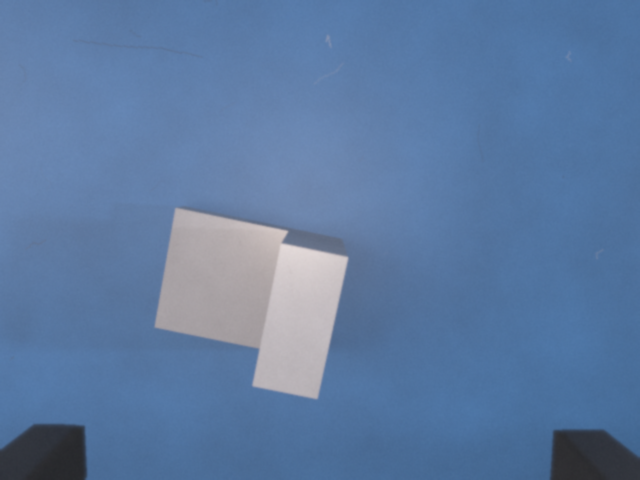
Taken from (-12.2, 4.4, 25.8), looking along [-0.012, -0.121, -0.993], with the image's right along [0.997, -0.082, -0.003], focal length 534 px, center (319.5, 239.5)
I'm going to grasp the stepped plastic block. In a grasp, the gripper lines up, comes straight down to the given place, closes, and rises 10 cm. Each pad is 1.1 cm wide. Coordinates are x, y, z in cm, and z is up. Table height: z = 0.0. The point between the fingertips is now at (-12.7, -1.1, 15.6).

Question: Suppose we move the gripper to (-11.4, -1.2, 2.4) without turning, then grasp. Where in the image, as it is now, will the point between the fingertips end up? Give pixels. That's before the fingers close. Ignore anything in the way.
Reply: (348, 300)

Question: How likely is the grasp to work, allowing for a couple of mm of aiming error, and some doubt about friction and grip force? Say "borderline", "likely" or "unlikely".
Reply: likely
